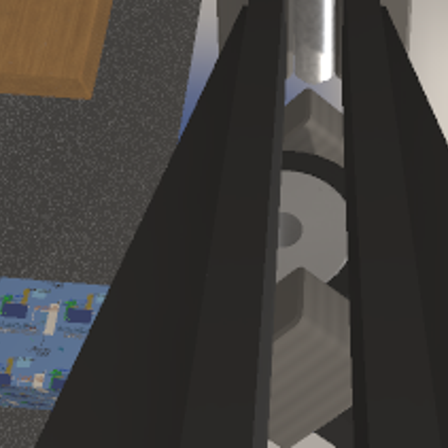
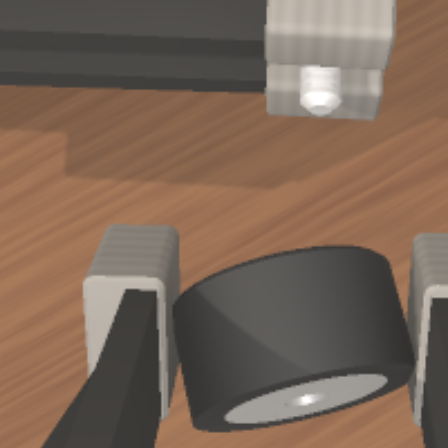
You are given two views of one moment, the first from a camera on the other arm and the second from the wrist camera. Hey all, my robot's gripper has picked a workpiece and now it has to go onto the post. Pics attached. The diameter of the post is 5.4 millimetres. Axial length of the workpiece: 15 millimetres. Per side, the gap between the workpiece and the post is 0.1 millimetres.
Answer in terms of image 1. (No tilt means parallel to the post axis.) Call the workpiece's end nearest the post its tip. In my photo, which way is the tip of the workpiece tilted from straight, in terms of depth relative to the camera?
Toward the camera

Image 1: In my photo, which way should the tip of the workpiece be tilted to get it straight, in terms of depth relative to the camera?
Away from the camera

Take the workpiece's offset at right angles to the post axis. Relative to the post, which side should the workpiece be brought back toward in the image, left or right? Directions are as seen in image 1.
Right

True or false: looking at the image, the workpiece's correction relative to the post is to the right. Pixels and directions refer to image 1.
True

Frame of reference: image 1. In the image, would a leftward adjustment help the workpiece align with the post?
No

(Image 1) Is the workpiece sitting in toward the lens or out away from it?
in

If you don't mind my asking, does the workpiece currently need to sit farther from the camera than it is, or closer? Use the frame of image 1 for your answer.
farther

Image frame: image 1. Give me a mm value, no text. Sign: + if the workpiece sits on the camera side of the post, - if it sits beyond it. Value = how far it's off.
5
